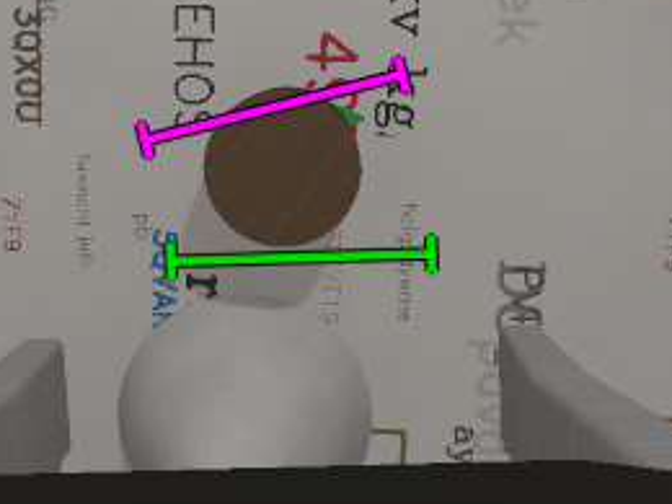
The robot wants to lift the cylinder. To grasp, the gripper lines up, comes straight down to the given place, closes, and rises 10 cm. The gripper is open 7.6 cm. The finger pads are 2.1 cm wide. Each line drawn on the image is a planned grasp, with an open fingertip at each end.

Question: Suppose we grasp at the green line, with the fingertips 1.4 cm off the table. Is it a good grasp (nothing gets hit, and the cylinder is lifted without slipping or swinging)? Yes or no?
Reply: No
